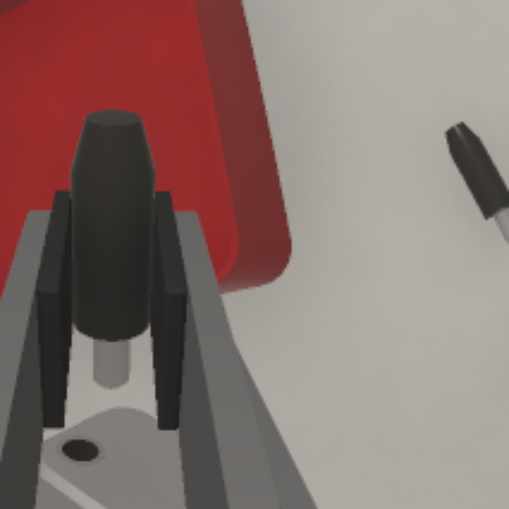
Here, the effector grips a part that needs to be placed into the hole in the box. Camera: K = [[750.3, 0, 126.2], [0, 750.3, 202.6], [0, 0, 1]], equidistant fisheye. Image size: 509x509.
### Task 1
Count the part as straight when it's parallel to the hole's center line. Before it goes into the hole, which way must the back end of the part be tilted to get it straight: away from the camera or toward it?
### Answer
The back end must be tilted 4° away from the camera.
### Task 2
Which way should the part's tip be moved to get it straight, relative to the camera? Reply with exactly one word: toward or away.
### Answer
toward
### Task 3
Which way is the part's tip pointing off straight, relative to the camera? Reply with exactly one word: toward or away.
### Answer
away
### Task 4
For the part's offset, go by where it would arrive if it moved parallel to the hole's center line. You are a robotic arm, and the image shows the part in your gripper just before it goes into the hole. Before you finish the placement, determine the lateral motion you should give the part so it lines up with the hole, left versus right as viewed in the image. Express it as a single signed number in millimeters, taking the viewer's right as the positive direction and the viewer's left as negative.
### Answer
-3.2 mm
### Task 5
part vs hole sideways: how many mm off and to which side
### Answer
3.2 mm, right
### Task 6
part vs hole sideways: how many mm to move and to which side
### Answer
3.2 mm, left
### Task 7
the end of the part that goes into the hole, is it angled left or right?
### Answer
right
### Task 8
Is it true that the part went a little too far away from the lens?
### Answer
Yes
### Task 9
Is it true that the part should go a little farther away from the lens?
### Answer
No
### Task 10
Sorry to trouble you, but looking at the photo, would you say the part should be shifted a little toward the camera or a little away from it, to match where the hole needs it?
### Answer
toward
